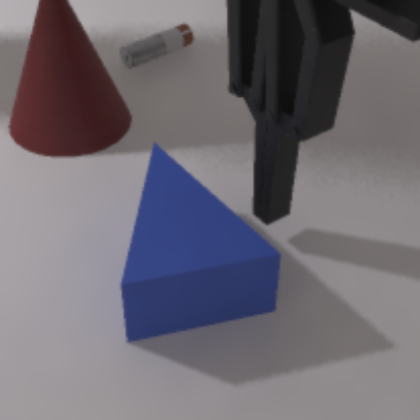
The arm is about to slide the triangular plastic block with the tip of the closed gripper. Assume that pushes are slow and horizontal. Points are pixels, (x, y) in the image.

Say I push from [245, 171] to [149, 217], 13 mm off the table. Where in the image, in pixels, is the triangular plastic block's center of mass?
[185, 250]

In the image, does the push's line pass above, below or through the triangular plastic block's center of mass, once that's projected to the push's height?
Above it

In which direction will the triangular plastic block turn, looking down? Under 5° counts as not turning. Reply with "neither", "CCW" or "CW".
CCW
